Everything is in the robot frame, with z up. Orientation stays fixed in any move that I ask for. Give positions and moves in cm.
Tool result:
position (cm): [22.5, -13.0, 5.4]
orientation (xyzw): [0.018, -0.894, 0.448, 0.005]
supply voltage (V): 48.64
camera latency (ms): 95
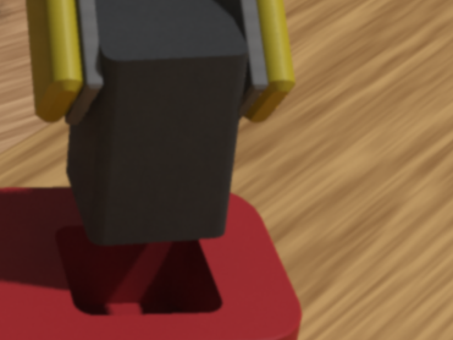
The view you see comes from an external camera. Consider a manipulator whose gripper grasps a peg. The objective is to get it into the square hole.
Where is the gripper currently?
[22.5, -13.0, 5.4]
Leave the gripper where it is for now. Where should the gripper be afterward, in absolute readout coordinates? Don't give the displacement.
[22.5, -13.0, 5.4]
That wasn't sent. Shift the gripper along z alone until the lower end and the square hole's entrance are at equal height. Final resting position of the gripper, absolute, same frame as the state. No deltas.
[22.5, -13.0, 4.5]
